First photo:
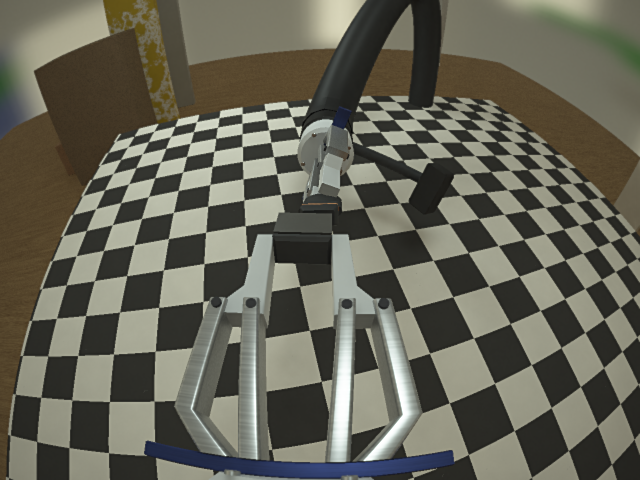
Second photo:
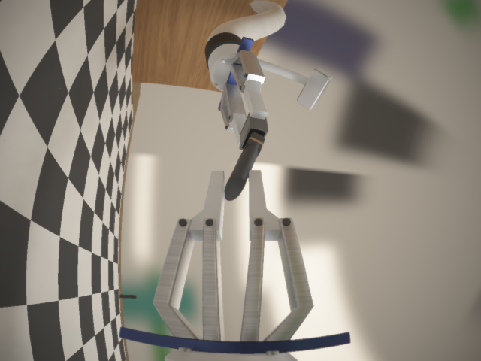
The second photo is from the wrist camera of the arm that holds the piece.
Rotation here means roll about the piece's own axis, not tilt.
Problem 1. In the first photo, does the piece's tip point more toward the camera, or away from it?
Toward

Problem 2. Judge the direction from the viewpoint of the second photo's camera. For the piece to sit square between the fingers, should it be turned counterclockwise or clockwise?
Counterclockwise

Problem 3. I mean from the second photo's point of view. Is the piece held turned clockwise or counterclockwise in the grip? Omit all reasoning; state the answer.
Clockwise
